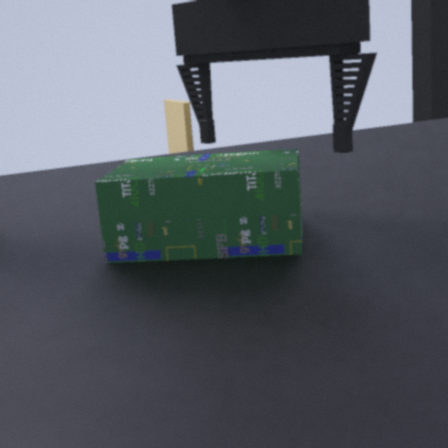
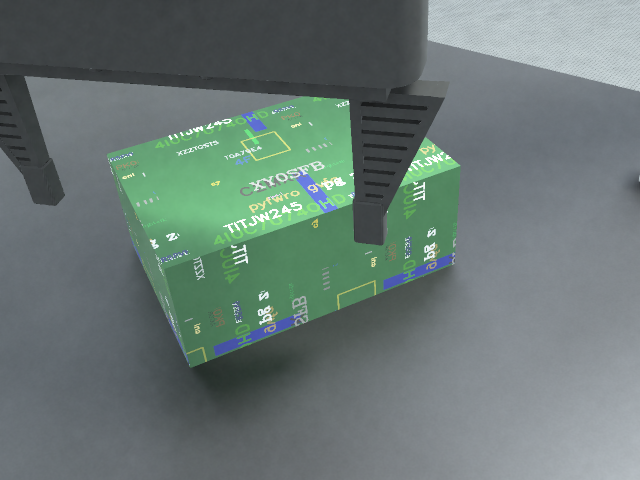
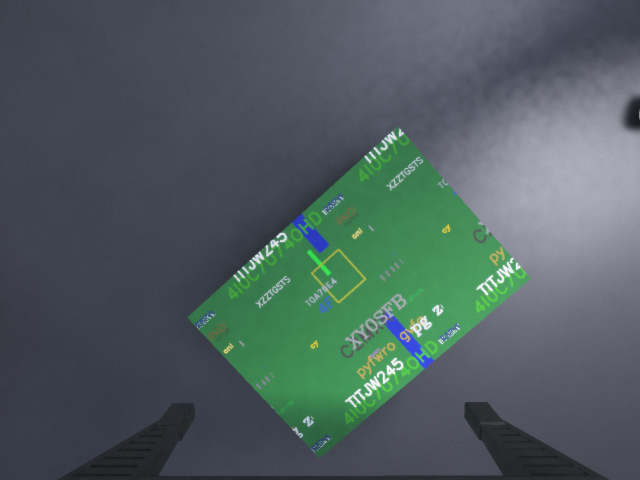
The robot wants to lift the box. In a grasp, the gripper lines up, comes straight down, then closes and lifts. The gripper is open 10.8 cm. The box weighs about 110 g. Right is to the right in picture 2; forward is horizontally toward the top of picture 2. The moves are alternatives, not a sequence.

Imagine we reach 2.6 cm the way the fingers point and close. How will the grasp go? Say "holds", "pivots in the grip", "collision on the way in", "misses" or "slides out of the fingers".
slides out of the fingers

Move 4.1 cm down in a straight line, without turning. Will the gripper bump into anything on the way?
No

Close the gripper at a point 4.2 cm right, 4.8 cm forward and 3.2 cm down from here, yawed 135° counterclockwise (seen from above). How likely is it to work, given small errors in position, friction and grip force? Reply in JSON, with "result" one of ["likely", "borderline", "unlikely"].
{"result": "likely"}

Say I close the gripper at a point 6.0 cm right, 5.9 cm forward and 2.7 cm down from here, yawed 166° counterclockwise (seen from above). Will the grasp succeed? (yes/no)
no

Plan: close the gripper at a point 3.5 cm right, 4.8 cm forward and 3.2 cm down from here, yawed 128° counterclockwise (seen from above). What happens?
It's held firmly, and lifts cleanly.

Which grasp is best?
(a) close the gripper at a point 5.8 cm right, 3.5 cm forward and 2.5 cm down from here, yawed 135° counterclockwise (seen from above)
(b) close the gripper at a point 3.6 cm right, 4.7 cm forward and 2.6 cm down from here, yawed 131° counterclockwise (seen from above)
(b)

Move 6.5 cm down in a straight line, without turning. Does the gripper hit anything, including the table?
Yes

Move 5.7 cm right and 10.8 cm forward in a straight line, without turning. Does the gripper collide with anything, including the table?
No

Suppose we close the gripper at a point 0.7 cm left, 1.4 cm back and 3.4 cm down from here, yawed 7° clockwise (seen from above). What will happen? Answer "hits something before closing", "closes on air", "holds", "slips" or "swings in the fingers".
slips

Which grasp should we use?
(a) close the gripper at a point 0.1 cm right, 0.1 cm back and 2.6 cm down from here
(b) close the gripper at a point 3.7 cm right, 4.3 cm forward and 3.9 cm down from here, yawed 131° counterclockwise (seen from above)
(b)

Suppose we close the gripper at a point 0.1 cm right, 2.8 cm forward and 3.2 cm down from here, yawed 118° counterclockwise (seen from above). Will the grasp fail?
No.

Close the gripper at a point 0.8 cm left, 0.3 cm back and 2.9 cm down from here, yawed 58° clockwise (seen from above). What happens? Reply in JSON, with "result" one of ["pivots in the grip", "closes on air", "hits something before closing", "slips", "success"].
{"result": "hits something before closing"}

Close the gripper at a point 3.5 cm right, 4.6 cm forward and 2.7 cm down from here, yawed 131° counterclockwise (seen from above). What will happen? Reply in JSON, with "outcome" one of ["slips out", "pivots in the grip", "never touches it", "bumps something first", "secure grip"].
{"outcome": "secure grip"}
